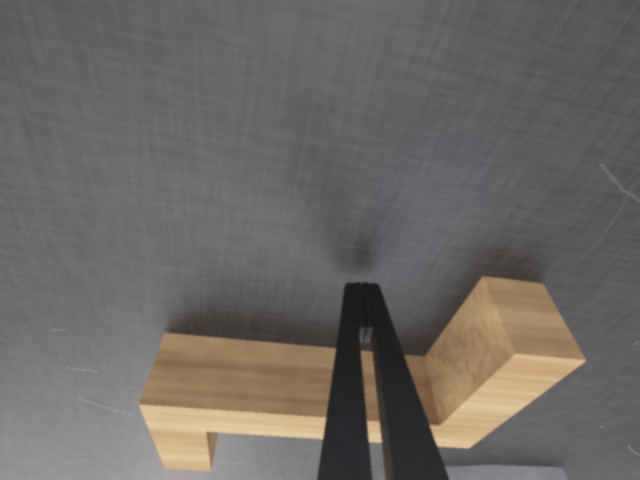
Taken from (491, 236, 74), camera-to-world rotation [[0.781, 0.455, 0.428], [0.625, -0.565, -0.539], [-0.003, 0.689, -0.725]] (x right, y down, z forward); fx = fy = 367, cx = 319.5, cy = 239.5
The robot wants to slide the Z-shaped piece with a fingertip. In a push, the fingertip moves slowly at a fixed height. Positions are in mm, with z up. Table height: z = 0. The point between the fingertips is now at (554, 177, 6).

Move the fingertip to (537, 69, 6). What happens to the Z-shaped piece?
It slides, and turns counterclockwise by about 25° (seen from above).

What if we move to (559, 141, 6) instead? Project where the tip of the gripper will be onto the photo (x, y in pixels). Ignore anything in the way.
(300, 345)

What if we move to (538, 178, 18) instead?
(322, 299)

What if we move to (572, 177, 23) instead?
(413, 362)

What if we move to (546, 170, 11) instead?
(326, 304)

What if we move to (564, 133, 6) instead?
(299, 358)
